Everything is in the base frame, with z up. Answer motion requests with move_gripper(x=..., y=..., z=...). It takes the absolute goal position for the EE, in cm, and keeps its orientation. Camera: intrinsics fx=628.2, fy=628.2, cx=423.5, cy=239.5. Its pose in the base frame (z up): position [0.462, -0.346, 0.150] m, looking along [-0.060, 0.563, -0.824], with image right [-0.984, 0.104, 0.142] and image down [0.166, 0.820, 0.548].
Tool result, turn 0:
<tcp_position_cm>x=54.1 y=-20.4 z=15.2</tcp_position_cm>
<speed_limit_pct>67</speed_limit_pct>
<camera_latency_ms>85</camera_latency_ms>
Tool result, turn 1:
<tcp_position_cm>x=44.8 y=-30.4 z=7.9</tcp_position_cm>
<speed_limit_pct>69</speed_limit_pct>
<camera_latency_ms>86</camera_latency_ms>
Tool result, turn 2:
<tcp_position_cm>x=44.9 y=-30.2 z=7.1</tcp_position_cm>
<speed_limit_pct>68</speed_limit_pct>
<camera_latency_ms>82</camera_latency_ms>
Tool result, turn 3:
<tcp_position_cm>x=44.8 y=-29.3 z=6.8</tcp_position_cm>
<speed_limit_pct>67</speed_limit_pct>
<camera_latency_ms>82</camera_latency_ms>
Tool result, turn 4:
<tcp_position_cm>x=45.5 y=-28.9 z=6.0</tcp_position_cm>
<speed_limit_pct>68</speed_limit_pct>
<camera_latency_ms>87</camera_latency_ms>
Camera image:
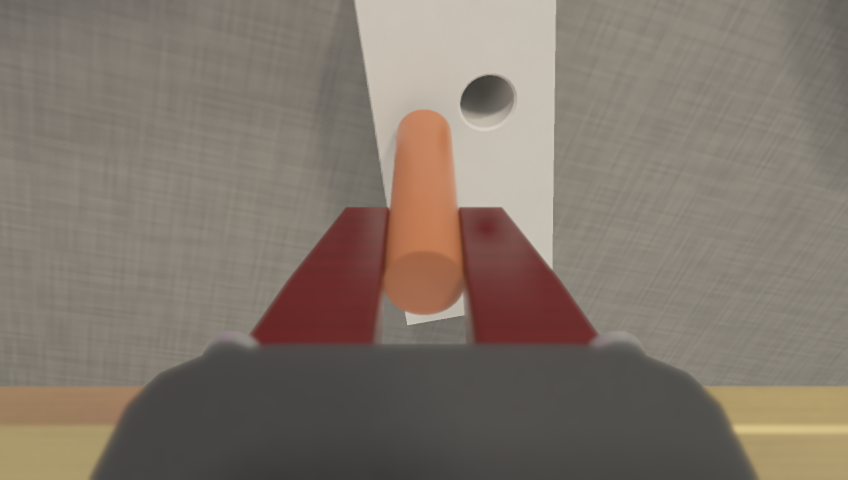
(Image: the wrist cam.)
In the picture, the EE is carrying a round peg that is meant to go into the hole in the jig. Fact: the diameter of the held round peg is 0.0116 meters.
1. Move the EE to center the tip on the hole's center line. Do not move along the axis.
move_gripper(x=44.0, y=-29.3, z=6.0)
